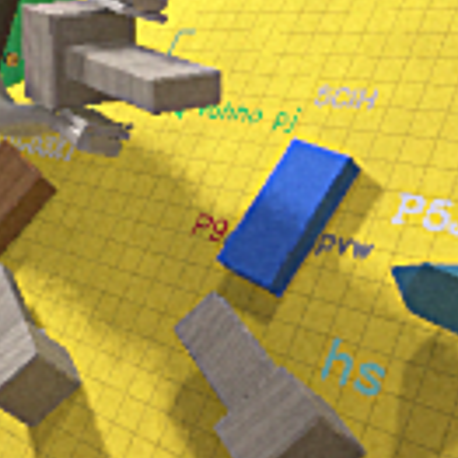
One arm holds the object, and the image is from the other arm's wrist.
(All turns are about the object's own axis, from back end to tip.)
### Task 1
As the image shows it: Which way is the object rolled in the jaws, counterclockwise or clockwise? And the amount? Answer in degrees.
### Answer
counterclockwise, 18°
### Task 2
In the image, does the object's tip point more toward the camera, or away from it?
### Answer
toward
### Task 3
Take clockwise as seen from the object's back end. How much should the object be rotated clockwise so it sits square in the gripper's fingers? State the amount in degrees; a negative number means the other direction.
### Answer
-18
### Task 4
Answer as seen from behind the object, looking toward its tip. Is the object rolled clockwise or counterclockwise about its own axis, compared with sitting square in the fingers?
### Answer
clockwise
